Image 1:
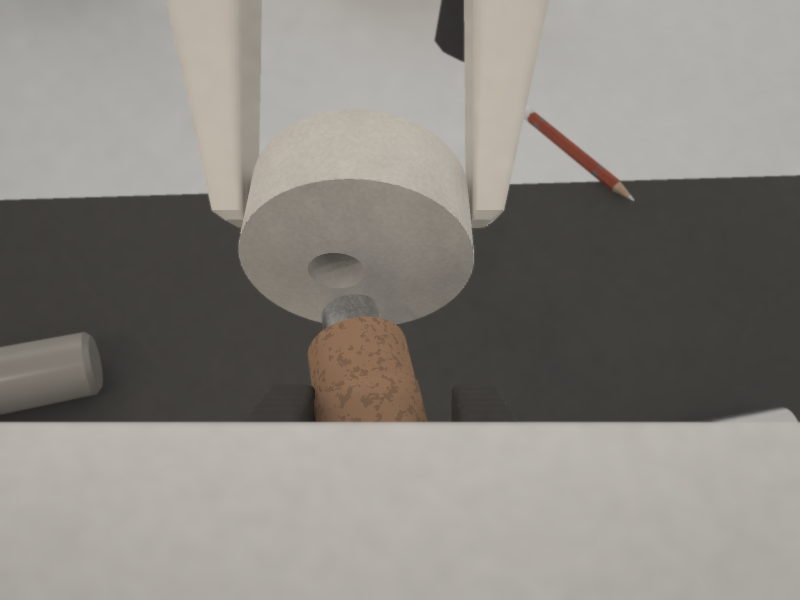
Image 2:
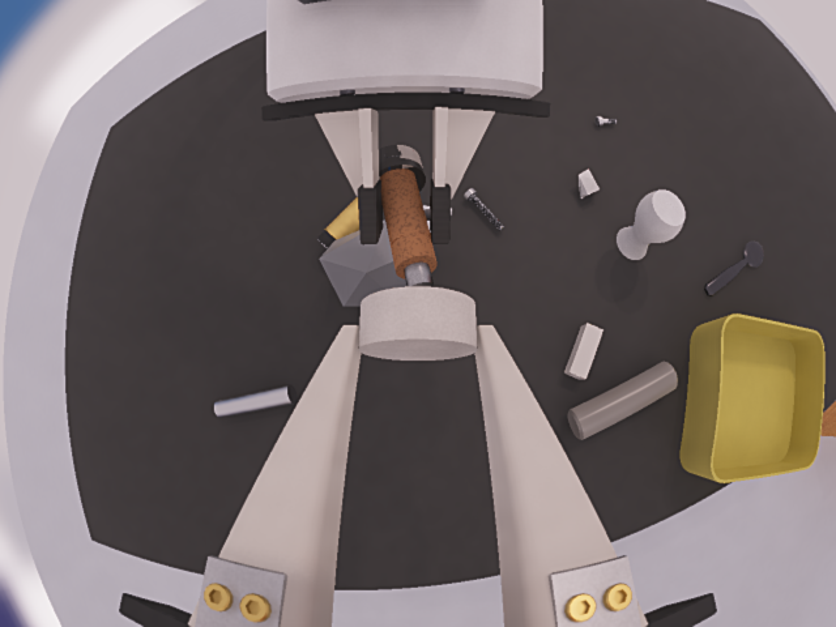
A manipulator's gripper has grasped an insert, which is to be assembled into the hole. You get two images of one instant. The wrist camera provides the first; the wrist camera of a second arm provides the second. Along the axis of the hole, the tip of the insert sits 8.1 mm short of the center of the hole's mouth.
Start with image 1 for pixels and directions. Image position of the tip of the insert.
(349, 310)

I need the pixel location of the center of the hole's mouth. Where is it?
(336, 271)

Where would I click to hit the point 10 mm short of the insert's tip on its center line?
(359, 362)

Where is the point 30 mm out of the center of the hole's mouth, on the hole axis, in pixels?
(323, 433)

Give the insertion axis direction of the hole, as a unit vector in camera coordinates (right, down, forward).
[0.00, -0.82, 0.58]

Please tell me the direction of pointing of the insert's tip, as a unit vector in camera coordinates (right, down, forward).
[-0.20, -0.81, 0.55]

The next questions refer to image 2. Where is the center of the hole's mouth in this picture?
(428, 308)

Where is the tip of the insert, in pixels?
(420, 287)

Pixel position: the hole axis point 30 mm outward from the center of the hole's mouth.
(427, 234)

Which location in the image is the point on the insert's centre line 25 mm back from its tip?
(407, 230)

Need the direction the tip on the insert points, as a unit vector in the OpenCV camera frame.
[0.20, 0.93, -0.30]

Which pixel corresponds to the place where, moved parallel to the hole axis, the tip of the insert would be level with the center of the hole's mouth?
(420, 308)

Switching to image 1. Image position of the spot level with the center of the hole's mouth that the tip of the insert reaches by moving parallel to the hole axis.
(352, 272)

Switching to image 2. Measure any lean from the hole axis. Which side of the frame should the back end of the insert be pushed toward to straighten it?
Right

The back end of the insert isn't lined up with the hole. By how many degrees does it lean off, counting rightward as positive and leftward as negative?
-12°

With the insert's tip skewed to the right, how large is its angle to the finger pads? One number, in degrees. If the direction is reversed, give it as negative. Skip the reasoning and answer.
12

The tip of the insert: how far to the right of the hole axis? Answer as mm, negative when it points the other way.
-2.7

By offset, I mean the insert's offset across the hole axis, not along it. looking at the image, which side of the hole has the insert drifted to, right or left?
left

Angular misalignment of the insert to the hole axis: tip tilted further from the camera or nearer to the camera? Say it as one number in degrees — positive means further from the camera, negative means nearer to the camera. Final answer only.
-1
